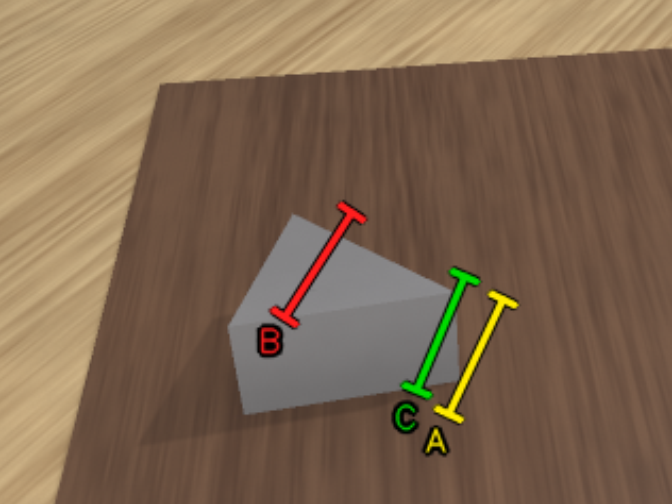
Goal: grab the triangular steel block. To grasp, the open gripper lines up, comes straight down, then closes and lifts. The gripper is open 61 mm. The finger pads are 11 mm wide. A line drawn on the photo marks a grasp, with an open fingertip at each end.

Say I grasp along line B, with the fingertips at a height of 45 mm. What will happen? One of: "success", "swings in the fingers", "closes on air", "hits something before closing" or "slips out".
closes on air
